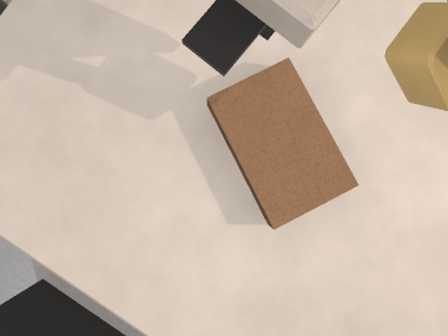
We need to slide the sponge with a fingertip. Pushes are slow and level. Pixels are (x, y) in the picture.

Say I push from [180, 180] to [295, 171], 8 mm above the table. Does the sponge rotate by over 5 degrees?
Yes
